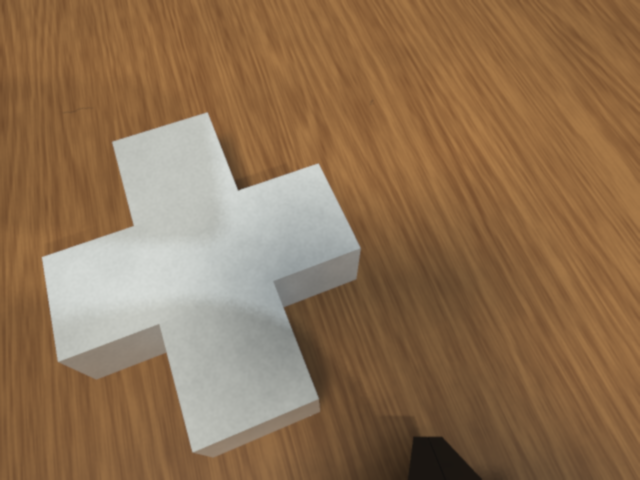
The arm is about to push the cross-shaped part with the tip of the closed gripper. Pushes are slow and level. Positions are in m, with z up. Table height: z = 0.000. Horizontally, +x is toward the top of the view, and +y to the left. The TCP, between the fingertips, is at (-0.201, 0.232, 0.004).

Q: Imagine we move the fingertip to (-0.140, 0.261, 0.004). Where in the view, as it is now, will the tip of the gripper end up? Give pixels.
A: (301, 222)

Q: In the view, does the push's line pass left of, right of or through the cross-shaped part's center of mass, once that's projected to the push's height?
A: Right of it

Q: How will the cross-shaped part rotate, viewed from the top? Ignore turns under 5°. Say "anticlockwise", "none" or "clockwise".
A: anticlockwise
